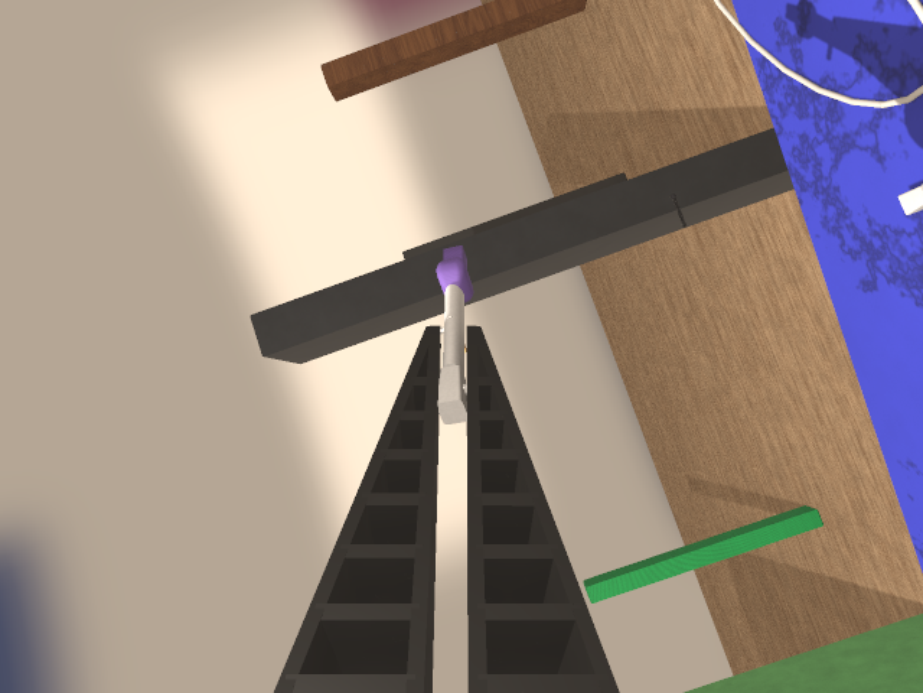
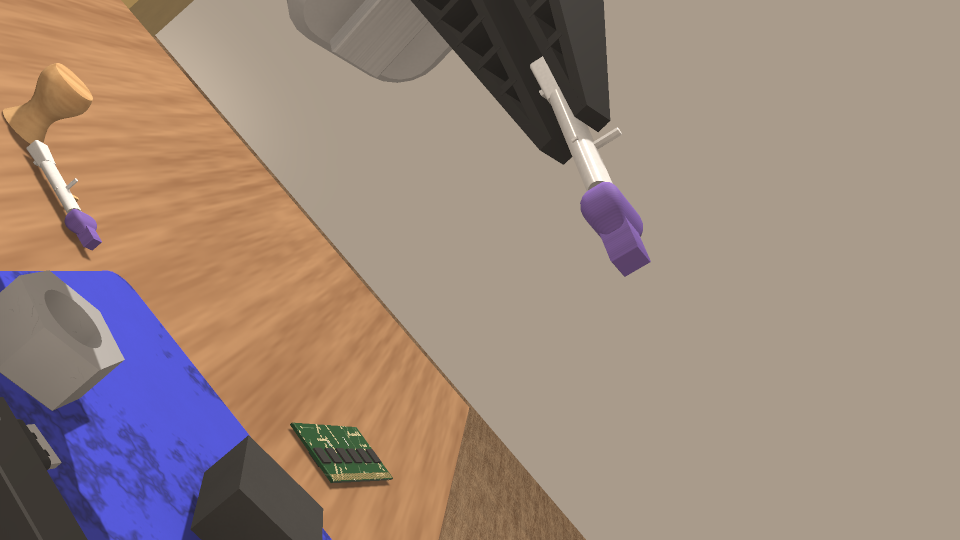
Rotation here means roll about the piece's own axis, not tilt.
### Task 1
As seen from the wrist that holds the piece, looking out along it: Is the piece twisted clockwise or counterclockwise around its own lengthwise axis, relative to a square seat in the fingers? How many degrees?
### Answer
15° counterclockwise
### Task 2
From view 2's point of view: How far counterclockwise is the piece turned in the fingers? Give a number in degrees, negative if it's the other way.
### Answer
-15
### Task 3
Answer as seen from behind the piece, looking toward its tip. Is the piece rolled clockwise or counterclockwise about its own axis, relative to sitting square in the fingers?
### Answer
counterclockwise
